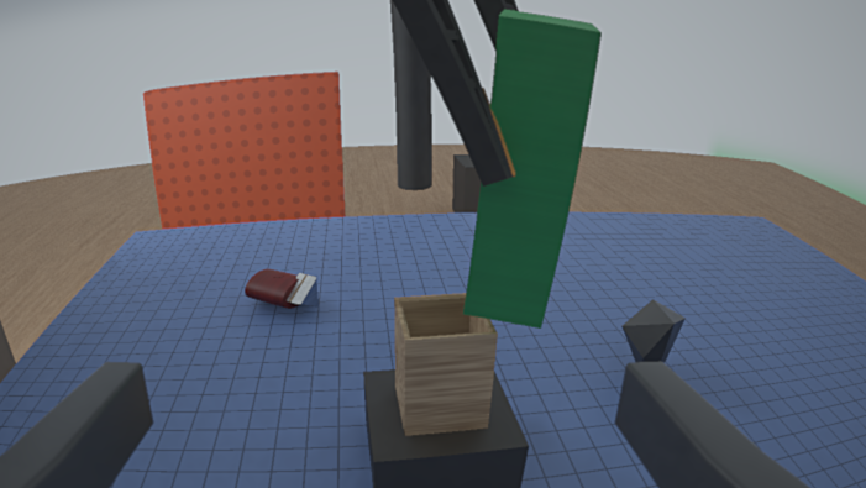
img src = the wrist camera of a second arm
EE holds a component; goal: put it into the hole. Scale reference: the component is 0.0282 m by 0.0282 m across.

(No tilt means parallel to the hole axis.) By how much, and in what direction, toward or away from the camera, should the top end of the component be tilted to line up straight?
8° away from the camera

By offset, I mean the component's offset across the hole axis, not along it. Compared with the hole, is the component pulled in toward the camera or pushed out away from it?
Pulled in

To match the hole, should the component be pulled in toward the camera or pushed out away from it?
Pushed out

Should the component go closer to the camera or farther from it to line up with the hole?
Farther

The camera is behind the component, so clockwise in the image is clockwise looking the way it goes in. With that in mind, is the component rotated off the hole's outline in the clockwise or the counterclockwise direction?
It's rotated off in the clockwise direction.

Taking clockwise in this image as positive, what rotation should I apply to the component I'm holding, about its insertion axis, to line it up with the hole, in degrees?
-20°

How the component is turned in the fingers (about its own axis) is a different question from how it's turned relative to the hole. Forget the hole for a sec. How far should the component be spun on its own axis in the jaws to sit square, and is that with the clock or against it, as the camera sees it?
23 degrees with the clock

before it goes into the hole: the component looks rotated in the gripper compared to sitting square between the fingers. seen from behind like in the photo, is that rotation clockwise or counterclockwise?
counterclockwise

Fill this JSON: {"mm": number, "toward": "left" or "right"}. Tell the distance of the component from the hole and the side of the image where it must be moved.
{"mm": 23.2, "toward": "left"}

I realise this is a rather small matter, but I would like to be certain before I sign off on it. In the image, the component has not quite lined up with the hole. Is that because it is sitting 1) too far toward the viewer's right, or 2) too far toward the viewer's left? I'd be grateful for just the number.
1

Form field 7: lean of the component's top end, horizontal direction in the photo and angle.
Right, 5°
